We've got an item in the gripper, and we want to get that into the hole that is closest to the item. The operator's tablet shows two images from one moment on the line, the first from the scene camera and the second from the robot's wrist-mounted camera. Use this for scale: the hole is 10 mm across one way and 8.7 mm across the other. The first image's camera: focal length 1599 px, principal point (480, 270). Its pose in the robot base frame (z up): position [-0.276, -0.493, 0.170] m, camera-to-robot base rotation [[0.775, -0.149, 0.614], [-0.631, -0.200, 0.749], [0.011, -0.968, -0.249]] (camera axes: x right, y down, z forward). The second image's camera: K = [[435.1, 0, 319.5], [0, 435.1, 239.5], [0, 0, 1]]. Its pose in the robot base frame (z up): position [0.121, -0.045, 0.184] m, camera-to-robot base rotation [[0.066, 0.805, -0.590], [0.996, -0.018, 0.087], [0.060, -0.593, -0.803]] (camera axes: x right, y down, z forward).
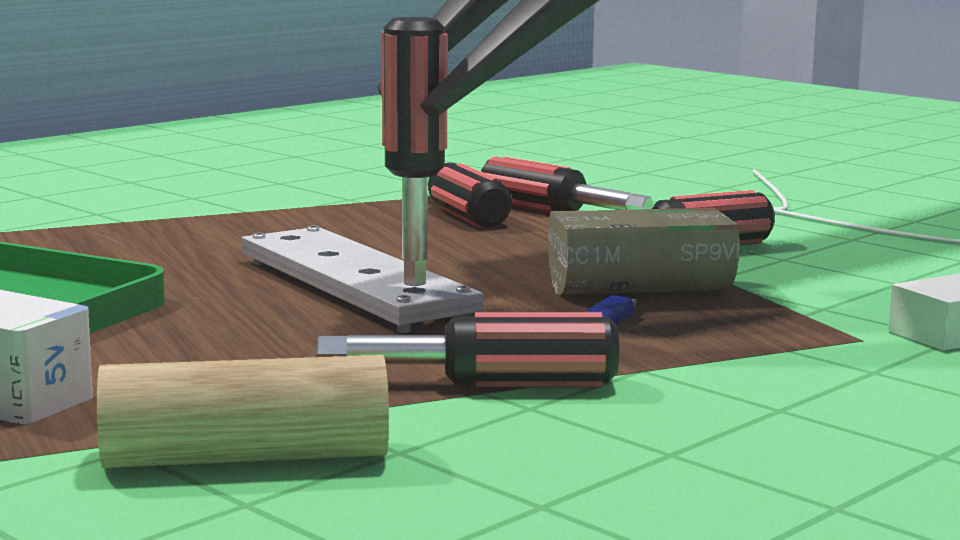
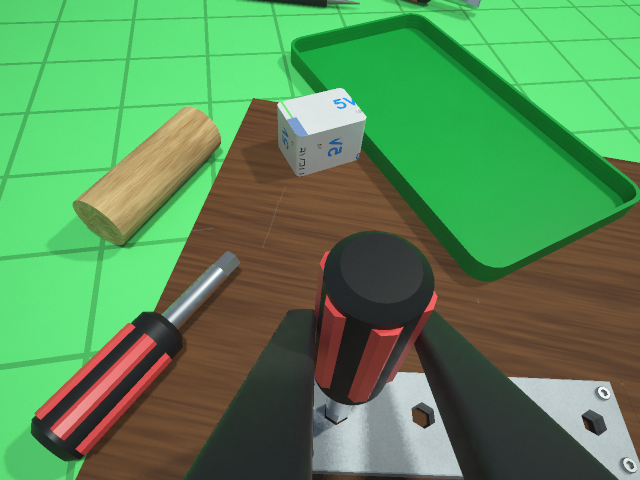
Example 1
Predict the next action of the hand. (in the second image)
It's lined up and straight, so guide it straight in.
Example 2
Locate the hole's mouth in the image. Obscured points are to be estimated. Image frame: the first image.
(414, 290)
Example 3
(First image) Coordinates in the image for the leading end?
(414, 283)
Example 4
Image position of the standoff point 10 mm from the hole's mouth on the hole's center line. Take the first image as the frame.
(414, 264)
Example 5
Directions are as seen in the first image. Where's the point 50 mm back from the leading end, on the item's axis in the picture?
(414, 153)
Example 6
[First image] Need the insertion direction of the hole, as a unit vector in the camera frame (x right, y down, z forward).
[-0.01, 0.97, 0.25]
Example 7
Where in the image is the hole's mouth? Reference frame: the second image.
(336, 411)
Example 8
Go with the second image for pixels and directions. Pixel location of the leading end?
(336, 409)
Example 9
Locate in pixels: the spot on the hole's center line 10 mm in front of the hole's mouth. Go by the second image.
(338, 403)
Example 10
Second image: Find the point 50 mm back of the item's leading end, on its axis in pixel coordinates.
(352, 360)
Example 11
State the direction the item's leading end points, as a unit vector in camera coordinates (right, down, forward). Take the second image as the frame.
[-0.06, 0.60, 0.80]
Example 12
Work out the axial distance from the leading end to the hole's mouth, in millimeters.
2.6 mm
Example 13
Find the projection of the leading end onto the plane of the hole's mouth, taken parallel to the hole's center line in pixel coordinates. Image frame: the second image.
(336, 411)
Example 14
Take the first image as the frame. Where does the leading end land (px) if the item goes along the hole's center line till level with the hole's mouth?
(414, 290)
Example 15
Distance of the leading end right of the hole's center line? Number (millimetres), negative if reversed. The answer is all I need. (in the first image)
0.1
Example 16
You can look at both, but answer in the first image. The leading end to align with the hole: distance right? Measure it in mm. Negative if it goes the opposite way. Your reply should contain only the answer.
-0.1
